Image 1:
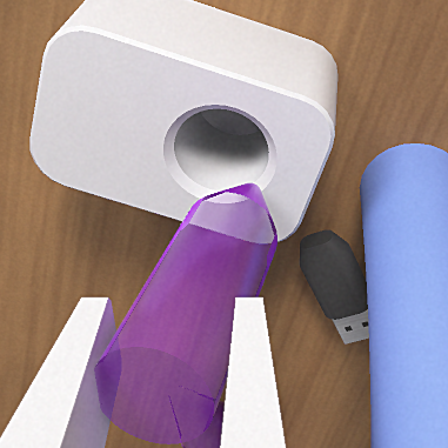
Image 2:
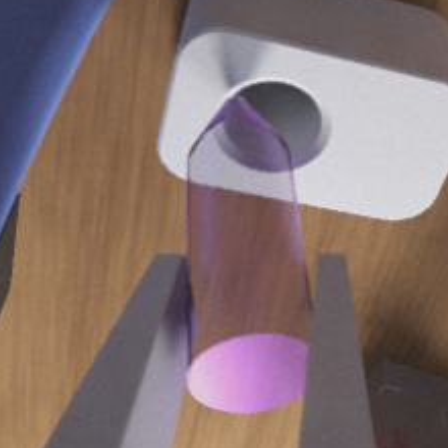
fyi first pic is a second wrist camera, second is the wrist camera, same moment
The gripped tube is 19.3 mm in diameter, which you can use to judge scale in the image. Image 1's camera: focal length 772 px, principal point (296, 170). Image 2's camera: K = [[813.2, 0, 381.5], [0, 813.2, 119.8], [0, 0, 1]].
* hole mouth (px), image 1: (220, 156)
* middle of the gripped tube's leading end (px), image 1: (251, 192)
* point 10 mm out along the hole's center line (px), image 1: (212, 180)
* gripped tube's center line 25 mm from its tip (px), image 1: (220, 254)
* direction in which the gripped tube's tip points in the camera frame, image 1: [0.18, -0.46, 0.87]
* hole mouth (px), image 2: (272, 127)
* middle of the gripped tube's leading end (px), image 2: (235, 105)
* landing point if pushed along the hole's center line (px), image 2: (235, 98)
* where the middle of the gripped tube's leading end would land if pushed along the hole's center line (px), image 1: (252, 186)
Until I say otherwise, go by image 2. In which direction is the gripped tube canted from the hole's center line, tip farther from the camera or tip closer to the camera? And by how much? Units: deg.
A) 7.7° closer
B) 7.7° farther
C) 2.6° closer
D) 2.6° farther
C
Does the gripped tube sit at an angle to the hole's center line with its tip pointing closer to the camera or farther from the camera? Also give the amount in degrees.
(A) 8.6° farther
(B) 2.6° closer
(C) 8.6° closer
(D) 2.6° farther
B
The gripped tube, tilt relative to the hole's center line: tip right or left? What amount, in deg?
7.2° left
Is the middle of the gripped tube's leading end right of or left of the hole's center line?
left
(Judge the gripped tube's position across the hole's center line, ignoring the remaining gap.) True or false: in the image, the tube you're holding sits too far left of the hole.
True
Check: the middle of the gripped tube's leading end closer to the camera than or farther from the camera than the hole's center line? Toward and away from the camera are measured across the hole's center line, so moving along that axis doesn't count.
closer
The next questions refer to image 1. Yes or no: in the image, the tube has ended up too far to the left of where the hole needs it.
No
